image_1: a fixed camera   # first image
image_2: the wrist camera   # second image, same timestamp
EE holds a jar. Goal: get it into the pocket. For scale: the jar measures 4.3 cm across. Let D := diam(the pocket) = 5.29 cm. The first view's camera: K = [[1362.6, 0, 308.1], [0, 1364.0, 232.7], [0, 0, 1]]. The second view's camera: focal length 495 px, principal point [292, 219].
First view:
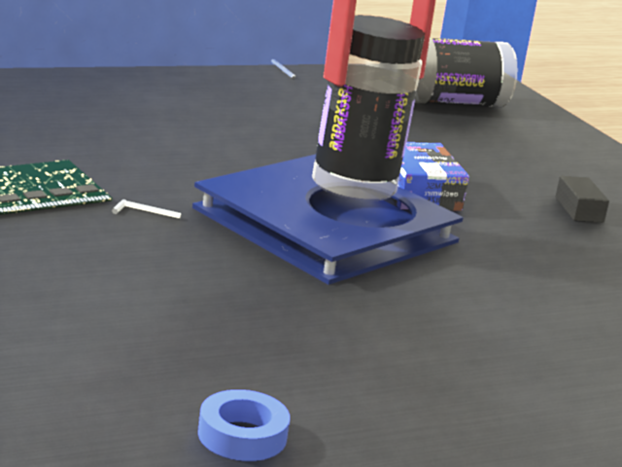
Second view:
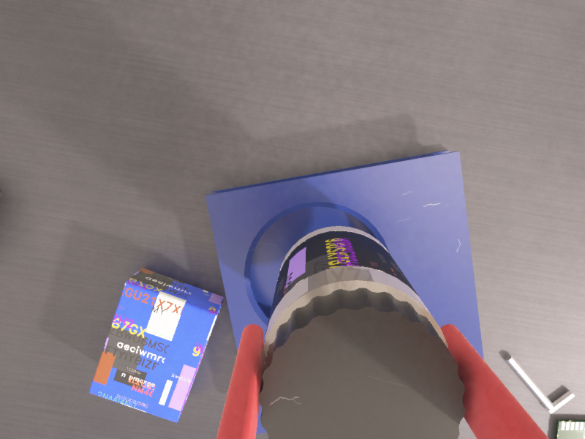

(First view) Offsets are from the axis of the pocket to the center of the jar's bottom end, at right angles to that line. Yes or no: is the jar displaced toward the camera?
Yes
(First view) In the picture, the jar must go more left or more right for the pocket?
More right
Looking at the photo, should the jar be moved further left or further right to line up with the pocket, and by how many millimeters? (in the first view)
Further right, 4.9 mm
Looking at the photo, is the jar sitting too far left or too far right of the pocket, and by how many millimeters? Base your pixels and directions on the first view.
Too far left, 4.9 mm
